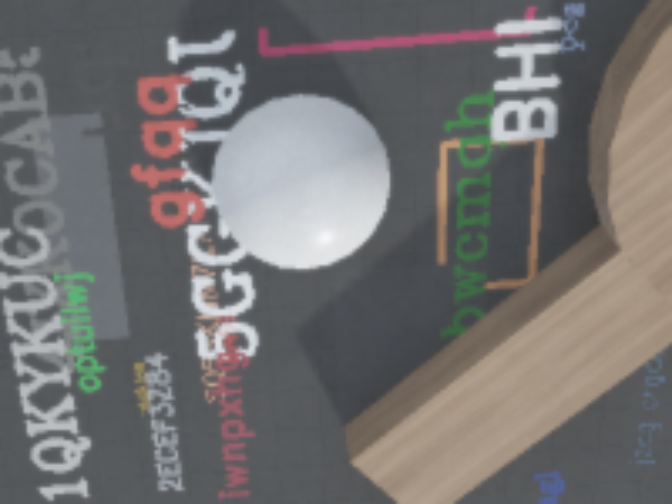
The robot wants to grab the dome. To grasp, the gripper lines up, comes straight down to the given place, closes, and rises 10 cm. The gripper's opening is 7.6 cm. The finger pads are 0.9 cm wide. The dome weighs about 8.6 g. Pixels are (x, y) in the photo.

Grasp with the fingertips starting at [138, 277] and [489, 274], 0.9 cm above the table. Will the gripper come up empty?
Yes.
